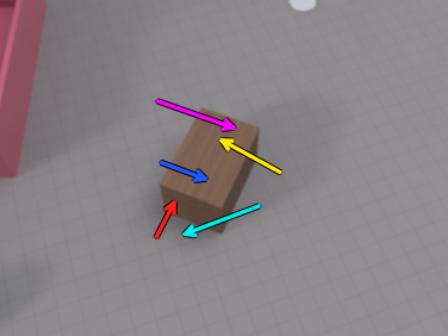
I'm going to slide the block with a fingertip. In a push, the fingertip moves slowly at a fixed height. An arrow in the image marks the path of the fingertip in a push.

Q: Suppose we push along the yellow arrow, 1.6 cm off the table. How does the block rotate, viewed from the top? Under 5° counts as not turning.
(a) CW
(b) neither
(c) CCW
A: c
